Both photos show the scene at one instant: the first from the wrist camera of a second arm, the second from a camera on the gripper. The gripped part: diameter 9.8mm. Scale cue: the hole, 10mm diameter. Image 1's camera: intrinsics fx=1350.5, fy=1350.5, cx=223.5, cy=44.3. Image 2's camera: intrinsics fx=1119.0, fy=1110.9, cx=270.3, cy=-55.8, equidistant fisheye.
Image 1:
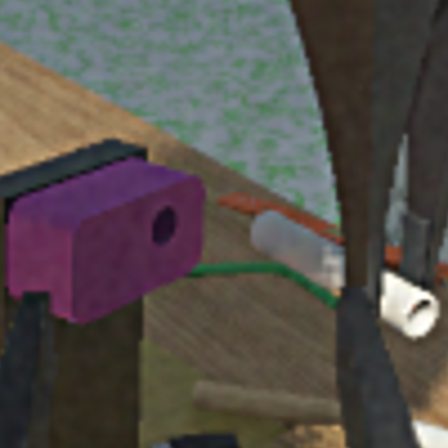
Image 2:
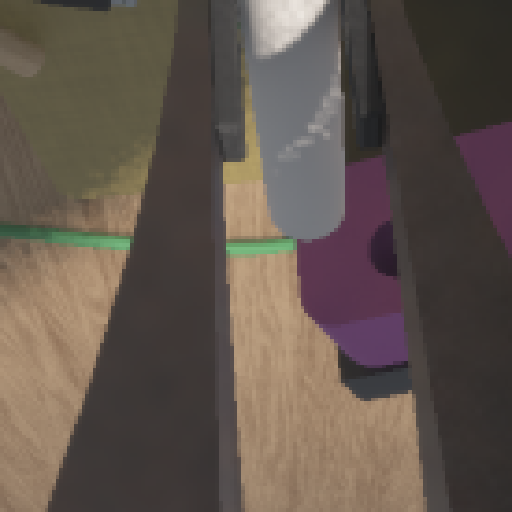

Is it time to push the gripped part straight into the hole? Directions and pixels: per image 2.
Not yet. Tilt the gripped part's rear end 18° to the left, pivoting on its tip. Shift the gripped part 0.0050 m to the right and 0.0051 m toward the top of the picture. Then push it straight in.
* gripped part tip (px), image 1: (266, 230)
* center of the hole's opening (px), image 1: (164, 226)
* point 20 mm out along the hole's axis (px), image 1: (228, 247)
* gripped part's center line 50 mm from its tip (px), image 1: (410, 310)
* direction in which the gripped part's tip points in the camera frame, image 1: [-0.58, -0.23, 0.78]
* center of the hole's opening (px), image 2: (401, 246)
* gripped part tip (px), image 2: (307, 206)
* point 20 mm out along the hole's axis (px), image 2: (359, 187)
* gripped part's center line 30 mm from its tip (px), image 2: (294, 68)
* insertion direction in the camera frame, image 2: [0.37, 0.61, 0.71]
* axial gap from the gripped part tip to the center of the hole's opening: 0.0269 m
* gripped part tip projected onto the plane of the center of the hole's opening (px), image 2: (370, 283)
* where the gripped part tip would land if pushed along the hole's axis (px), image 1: (178, 202)
